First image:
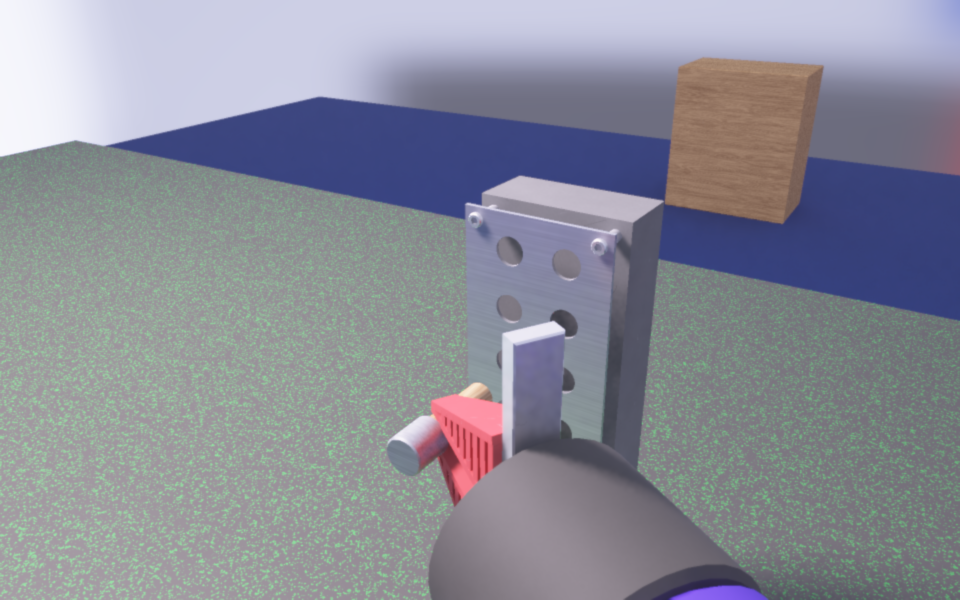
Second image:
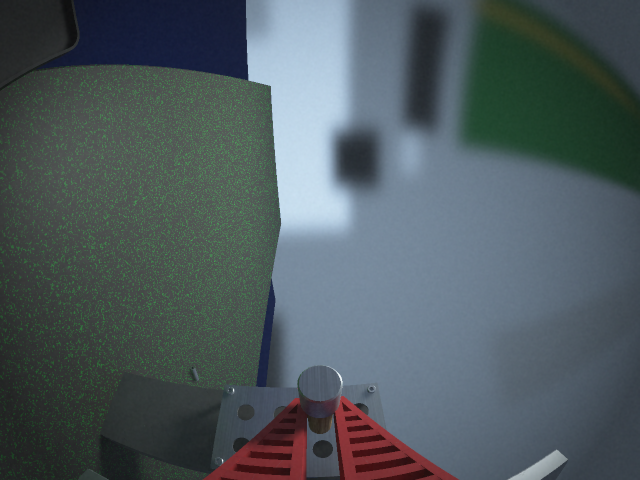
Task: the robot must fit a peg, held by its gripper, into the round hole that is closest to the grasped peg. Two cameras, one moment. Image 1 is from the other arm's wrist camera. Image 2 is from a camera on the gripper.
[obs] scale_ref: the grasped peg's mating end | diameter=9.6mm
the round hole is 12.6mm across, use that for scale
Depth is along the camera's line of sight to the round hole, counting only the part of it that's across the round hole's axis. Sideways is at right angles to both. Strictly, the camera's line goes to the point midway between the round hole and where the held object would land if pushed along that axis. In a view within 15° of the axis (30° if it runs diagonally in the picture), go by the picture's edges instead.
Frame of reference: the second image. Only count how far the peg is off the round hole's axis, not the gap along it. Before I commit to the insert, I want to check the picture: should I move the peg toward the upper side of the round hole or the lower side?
Move it toward the upper side in the picture.
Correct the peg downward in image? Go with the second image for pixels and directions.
No
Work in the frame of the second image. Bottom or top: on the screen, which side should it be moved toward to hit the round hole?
top
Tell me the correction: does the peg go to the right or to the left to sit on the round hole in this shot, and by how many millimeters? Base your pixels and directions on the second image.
To the right, 1.0 millimeters
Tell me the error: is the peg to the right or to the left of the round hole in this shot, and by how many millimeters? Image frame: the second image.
To the left, 1.0 millimeters
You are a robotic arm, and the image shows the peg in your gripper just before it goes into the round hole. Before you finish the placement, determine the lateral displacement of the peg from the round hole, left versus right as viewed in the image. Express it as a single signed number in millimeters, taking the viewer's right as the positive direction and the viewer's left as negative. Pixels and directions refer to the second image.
-1.0 mm
